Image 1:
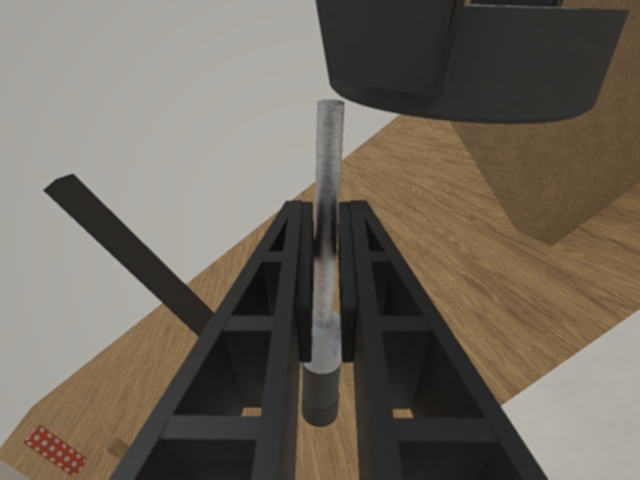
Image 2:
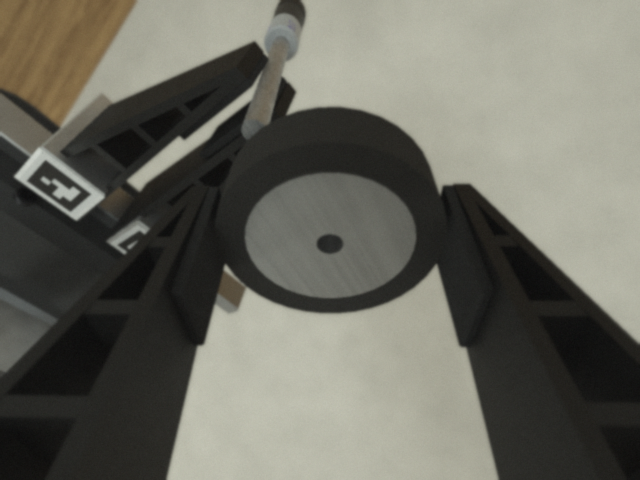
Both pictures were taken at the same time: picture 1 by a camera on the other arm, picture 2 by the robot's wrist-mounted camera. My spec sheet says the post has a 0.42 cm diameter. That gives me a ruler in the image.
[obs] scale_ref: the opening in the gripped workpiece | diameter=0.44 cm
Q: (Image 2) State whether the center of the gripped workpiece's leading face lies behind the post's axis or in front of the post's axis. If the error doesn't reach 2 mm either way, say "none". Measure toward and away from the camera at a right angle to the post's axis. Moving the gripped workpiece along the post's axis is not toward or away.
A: behind
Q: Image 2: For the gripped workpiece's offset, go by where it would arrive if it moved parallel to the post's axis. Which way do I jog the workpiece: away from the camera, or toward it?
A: toward
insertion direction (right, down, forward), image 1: [-0.02, 0.85, 0.52]
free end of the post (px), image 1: (330, 102)
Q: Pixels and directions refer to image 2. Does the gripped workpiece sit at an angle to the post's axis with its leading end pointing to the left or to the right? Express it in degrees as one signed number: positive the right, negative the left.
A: -1
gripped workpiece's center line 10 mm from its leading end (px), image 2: (329, 237)
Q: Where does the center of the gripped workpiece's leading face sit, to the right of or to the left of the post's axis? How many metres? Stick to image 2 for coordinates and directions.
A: right, 0.0147 m
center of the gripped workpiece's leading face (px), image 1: (451, 92)
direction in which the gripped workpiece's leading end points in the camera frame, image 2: [0.03, -0.67, 0.74]
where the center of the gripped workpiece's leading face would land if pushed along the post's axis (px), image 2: (329, 196)
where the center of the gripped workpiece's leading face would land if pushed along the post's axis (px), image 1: (449, 102)
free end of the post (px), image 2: (254, 131)
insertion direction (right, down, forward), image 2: [0.04, -0.67, 0.74]
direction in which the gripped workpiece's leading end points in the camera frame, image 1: [-0.02, 0.86, 0.51]
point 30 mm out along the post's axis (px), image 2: (213, 261)
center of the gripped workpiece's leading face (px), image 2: (329, 200)
